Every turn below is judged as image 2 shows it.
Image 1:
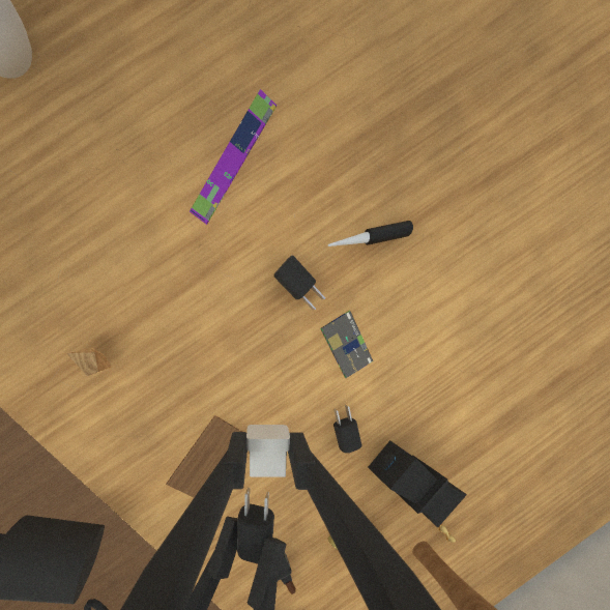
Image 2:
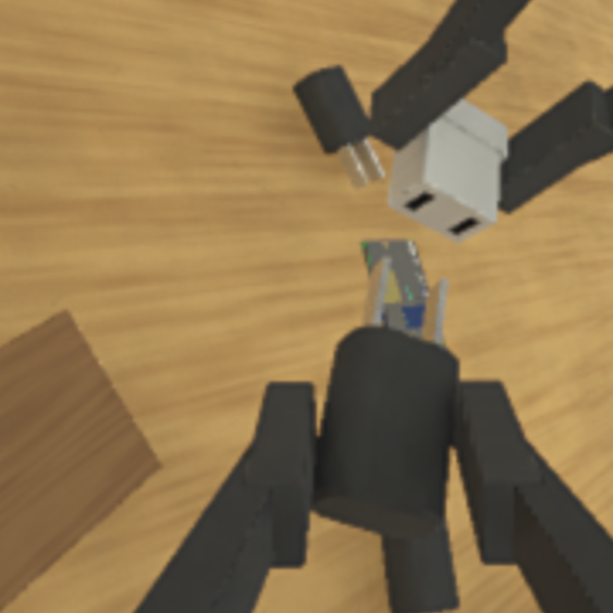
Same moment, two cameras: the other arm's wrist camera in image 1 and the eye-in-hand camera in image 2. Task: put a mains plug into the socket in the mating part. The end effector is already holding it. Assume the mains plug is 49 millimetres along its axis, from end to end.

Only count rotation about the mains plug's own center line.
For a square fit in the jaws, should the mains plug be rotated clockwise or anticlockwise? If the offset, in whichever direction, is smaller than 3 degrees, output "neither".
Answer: Anticlockwise
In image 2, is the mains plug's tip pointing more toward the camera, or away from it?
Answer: Away
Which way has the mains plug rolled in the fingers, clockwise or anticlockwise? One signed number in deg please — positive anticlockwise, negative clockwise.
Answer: -23
